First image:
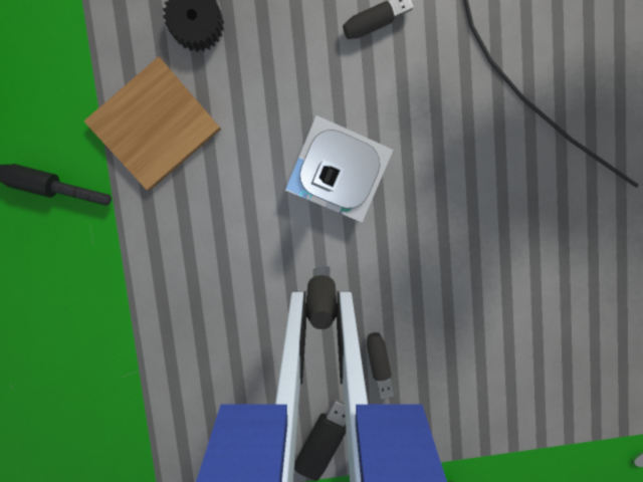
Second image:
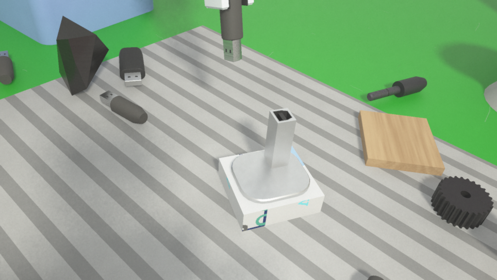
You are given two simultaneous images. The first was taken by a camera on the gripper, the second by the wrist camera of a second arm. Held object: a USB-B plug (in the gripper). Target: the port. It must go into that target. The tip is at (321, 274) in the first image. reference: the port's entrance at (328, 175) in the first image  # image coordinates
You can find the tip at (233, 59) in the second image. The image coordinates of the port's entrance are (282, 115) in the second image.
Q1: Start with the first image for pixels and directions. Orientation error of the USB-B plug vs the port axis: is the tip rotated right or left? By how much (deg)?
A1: right, 4.1 degrees

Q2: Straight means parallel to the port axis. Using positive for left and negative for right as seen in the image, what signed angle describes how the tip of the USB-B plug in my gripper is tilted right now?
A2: -4.1°

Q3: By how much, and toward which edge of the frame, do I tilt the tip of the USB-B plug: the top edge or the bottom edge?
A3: 14.2° toward the bottom edge

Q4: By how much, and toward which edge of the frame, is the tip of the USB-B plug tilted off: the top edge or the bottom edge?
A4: 14.2° toward the top edge

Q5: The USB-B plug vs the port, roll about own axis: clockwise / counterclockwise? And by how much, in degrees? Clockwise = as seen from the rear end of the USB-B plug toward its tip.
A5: counterclockwise, 23.4 degrees

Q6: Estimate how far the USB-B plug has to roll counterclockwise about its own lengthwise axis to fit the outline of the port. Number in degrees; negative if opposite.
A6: -23.4

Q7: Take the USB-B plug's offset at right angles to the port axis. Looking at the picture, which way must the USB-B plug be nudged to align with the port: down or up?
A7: Up

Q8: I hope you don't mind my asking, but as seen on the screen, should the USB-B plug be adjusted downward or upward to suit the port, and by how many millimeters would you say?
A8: Upward, 44 mm
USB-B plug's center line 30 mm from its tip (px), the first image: (321, 308)
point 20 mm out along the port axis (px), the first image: (333, 172)
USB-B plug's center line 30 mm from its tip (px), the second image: (230, 3)
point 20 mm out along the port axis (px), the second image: (288, 81)
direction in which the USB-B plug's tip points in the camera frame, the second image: [0.05, 0.89, 0.45]
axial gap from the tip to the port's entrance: 11 mm
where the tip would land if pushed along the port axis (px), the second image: (232, 76)
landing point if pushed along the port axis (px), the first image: (319, 270)
